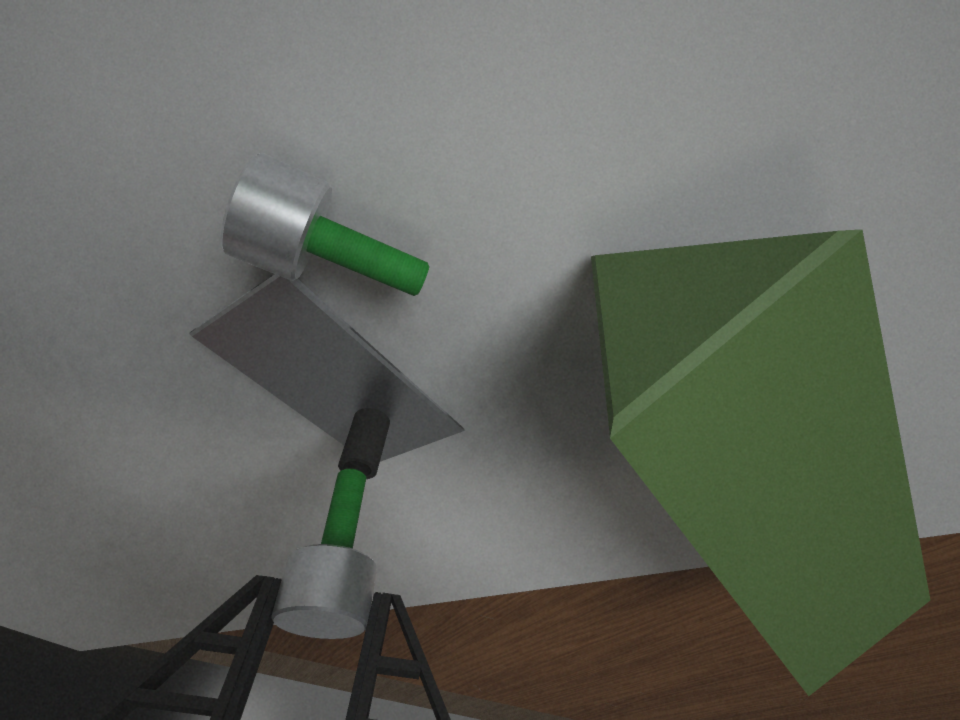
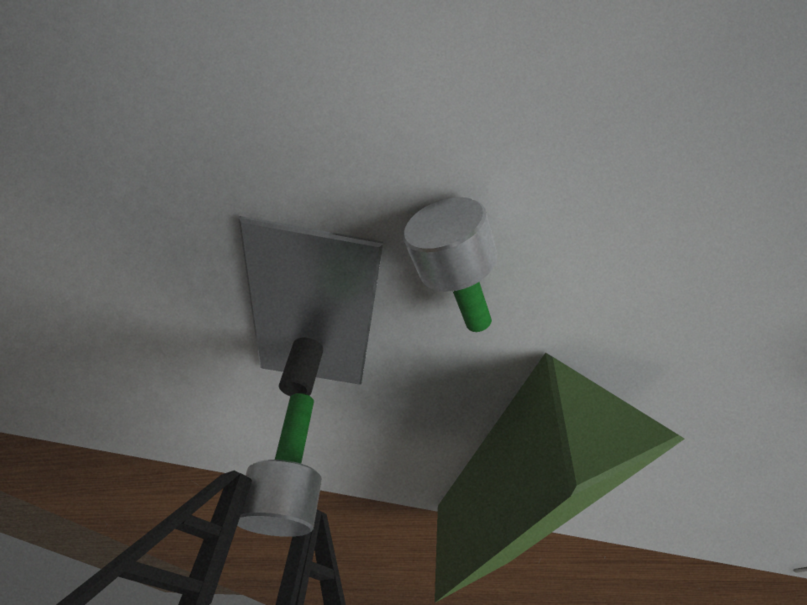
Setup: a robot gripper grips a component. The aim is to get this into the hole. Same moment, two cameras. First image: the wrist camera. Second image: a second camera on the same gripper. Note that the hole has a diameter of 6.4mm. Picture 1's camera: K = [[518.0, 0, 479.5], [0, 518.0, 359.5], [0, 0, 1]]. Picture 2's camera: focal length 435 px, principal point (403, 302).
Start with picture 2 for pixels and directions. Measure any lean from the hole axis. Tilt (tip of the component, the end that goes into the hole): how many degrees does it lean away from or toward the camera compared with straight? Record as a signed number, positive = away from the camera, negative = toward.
-2°
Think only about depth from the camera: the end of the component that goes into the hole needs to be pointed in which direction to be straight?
Away from the camera
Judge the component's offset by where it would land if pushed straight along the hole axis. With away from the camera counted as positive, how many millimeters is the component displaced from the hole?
-3.6 mm
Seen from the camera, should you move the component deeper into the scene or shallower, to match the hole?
Deeper
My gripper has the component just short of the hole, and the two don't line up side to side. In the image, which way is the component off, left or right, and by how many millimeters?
Right, 2.5 mm
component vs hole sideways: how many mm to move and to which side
2.5 mm, left
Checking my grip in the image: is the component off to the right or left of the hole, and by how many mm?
Right, 2.5 mm
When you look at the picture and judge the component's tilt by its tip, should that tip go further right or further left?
The tip should go further right.
